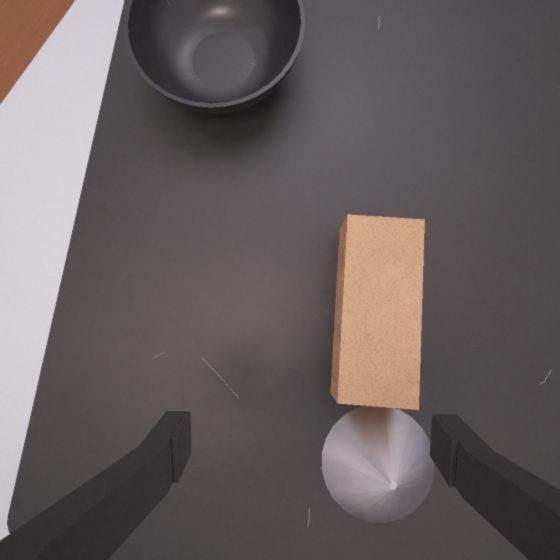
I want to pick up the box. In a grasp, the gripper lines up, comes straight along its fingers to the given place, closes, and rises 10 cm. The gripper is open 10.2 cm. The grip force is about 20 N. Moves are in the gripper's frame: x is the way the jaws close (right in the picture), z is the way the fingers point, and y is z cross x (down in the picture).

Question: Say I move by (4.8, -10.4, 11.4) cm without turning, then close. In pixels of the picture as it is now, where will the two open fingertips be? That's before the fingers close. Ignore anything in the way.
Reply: (298, 201) and (450, 201)

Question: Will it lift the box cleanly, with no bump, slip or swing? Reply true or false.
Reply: false

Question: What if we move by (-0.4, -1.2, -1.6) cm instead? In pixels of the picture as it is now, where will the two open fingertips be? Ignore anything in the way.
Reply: (168, 423) and (436, 426)

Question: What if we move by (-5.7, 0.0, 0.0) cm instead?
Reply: (59, 430) and (295, 432)

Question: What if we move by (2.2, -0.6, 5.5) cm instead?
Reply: (253, 371) and (434, 373)

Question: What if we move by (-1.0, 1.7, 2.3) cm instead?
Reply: (184, 438) and (391, 441)
